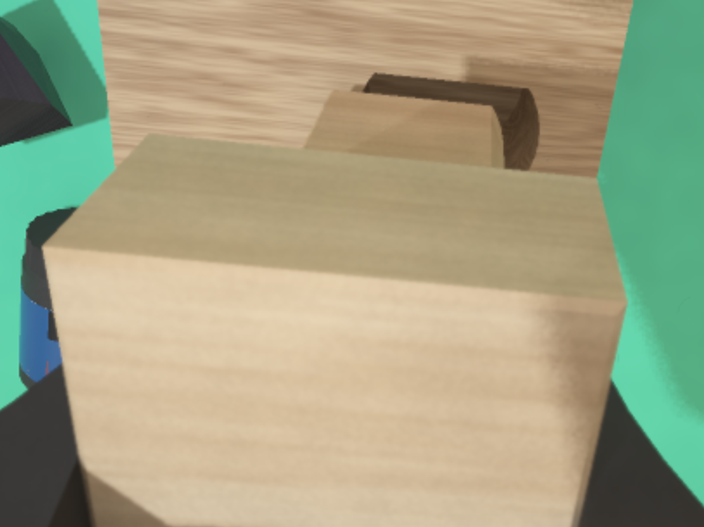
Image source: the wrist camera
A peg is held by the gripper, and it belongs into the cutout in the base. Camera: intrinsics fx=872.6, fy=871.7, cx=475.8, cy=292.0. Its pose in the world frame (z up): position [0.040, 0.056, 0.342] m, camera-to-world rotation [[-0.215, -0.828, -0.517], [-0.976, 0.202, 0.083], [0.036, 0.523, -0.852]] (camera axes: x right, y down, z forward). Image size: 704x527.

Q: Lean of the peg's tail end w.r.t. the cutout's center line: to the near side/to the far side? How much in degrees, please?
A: 0 degrees

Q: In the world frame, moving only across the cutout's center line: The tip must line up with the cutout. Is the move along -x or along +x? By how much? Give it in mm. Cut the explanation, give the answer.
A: -x, 2 mm

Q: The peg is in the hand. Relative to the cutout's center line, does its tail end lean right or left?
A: Left

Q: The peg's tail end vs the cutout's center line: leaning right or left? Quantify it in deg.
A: Left, 3 degrees

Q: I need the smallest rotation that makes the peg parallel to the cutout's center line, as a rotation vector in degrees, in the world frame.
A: [3, -1, 0]

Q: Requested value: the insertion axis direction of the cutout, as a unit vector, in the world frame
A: [0.00, 0.00, -1.00]

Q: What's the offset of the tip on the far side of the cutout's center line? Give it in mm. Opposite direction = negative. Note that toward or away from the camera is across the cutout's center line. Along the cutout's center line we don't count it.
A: 0
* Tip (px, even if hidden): (409, 147)
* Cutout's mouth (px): (446, 133)
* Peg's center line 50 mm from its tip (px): (383, 265)
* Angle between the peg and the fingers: 28 degrees
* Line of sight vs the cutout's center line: 21 degrees
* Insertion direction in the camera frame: [-0.04, -0.52, 0.85]
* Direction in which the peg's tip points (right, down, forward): [0.02, -0.52, 0.86]
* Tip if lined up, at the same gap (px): (447, 147)
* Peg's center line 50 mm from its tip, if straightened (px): (400, 268)
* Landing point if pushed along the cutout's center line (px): (410, 134)
